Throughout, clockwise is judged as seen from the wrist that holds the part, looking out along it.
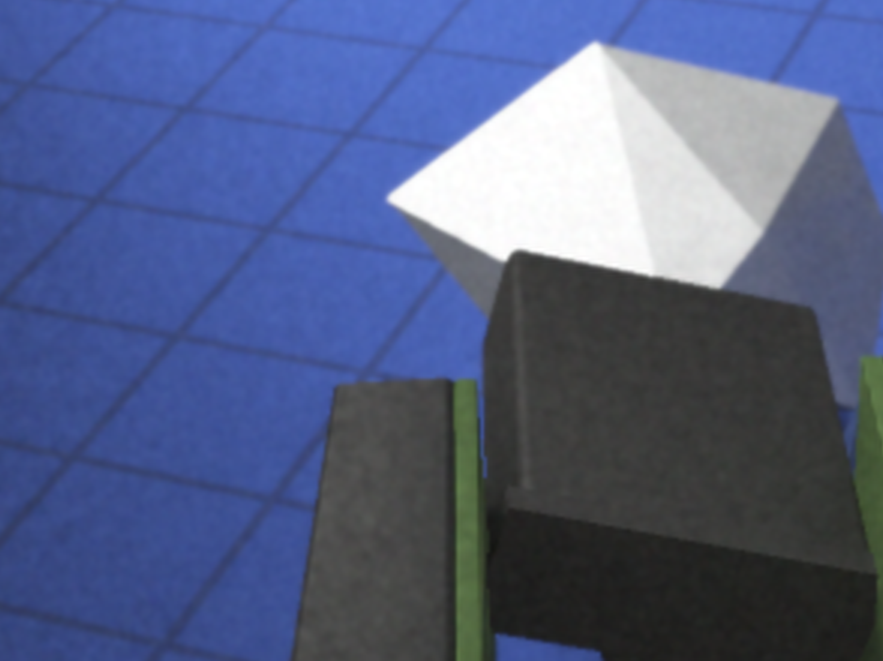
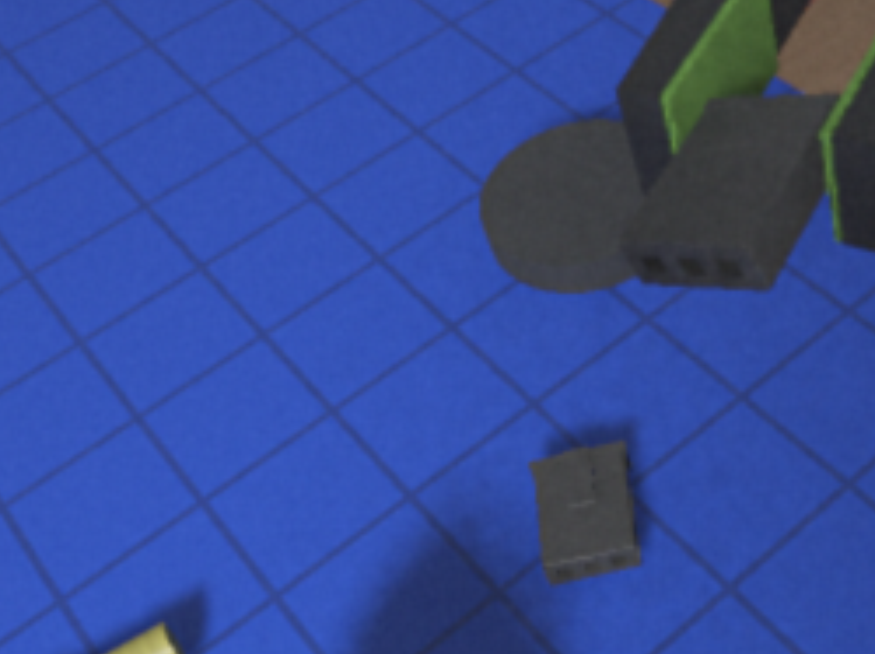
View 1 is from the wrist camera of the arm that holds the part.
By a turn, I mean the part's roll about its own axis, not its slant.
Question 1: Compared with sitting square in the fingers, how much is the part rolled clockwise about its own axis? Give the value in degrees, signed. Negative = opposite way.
+17
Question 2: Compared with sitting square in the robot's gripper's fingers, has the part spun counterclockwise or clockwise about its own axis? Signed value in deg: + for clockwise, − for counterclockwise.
+17
